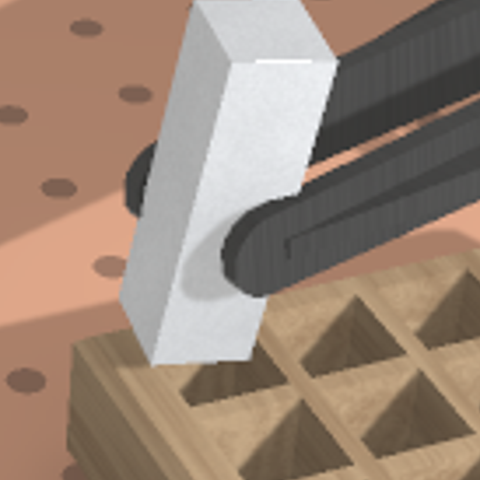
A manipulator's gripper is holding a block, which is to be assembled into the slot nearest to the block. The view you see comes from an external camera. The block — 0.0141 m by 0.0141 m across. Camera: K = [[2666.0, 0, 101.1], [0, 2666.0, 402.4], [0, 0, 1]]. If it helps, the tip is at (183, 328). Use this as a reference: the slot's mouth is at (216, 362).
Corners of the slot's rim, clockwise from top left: (142, 342), (241, 319), (290, 383), (190, 407)
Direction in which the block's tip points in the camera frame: [-0.19, 0.75, 0.64]
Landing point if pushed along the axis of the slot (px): (179, 373)
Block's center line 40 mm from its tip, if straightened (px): (207, 72)

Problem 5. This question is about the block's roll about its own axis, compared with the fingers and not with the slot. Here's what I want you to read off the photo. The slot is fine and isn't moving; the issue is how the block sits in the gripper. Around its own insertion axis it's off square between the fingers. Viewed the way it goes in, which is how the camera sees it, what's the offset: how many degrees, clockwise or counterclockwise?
17 degrees clockwise

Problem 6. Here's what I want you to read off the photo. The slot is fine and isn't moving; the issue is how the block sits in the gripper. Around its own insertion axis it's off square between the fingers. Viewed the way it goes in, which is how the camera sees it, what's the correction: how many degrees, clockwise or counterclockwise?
17 degrees counterclockwise

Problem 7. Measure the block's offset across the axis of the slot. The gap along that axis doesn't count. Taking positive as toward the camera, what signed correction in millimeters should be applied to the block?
-3.1 mm

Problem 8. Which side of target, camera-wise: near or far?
Near.

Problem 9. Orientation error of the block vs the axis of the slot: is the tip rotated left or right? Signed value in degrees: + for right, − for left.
-8

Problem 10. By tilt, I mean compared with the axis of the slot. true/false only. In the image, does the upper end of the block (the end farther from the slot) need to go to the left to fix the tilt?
true

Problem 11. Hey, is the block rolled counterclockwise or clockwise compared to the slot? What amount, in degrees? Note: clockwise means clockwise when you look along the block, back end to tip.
Clockwise, 6°

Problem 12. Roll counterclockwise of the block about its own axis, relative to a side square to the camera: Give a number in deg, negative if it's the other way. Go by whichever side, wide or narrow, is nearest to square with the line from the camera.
29
